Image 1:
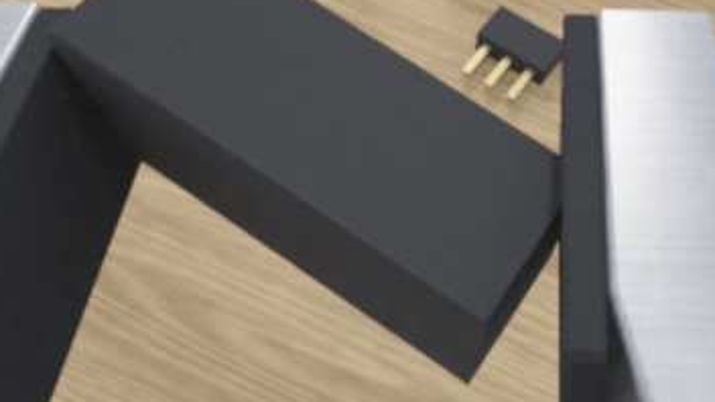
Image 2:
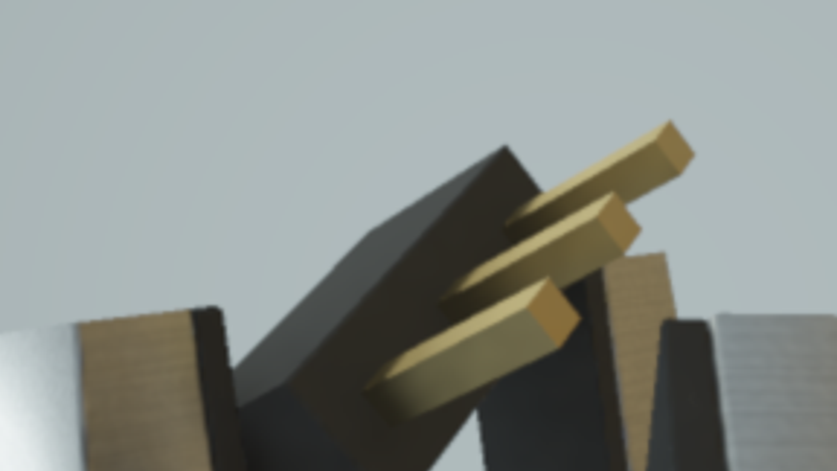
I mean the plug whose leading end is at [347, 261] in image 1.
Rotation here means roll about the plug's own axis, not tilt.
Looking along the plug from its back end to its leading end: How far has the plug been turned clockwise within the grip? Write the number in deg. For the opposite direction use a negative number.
+31.4

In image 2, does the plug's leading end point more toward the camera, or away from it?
toward

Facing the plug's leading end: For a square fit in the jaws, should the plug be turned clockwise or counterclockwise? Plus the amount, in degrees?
31.4° clockwise

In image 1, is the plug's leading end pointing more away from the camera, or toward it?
away

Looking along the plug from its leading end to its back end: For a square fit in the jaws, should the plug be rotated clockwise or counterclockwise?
clockwise
